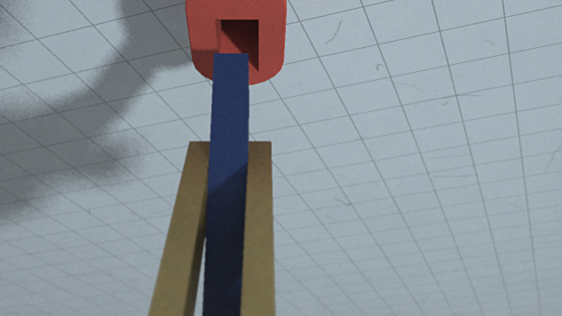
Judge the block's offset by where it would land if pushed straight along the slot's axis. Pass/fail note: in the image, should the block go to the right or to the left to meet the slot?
To the right
